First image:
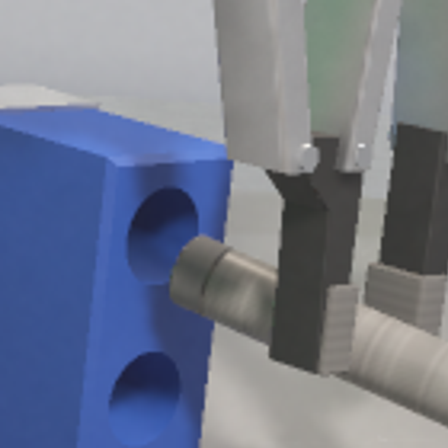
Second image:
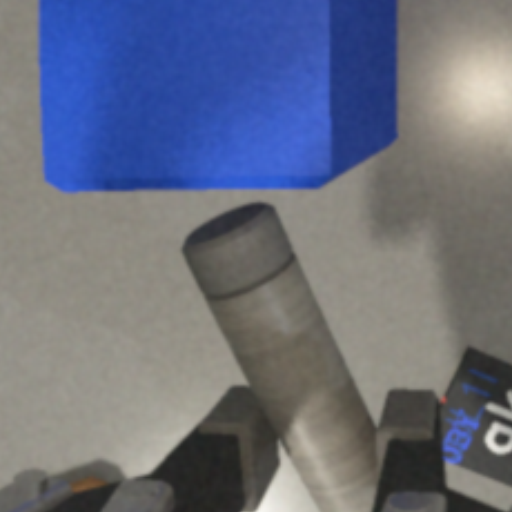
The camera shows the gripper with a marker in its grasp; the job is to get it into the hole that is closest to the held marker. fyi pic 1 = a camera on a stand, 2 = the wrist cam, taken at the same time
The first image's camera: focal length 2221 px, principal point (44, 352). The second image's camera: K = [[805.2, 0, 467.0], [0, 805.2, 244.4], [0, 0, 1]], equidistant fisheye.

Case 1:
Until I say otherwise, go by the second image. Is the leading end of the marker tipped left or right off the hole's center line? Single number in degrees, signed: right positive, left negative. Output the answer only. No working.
-21.4
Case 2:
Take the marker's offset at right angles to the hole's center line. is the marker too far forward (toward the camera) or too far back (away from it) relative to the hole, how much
too far back, 5 mm
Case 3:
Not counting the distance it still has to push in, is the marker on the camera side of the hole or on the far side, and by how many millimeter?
On the far side, 5 mm.
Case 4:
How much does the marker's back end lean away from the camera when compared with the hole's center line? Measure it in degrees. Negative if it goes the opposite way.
+4.9
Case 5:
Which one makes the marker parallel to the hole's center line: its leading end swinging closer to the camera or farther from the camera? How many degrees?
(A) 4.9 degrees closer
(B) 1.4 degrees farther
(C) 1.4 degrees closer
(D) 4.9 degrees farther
D
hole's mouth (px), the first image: (163, 236)
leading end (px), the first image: (185, 267)
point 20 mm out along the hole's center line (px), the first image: (233, 259)
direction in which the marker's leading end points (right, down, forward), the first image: [-0.83, -0.40, 0.40]
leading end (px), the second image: (224, 222)
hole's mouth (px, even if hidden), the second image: (211, 176)
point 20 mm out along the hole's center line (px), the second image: (220, 318)
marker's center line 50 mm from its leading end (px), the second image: (356, 487)
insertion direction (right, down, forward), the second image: [0.00, -0.98, -0.19]
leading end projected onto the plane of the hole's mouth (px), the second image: (222, 172)
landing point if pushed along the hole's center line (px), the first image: (160, 259)
